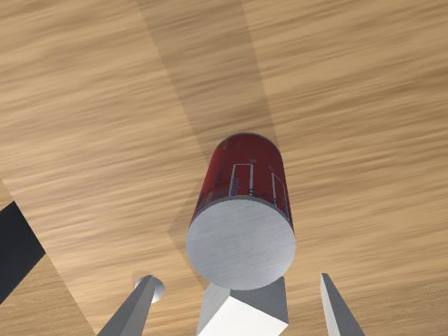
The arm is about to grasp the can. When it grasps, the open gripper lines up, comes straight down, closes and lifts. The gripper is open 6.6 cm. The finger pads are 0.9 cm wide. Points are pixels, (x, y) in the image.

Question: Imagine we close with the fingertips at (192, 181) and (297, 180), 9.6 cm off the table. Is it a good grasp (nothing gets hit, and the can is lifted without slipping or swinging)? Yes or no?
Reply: No
